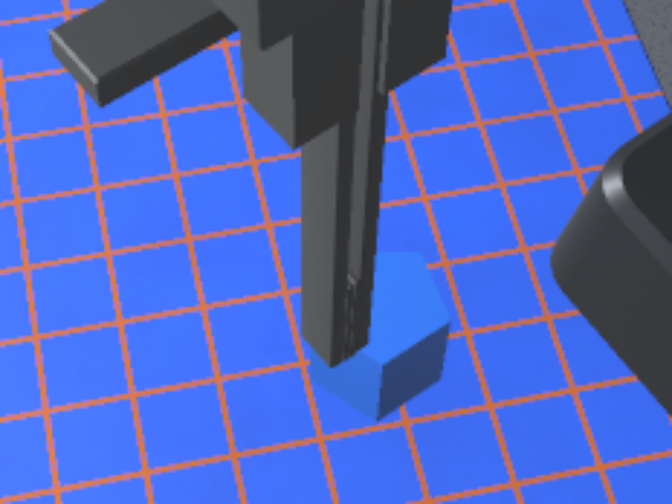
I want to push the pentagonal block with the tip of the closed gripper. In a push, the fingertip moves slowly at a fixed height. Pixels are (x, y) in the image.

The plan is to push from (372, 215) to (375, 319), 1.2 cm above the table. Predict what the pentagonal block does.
It slides along with almost no turn.
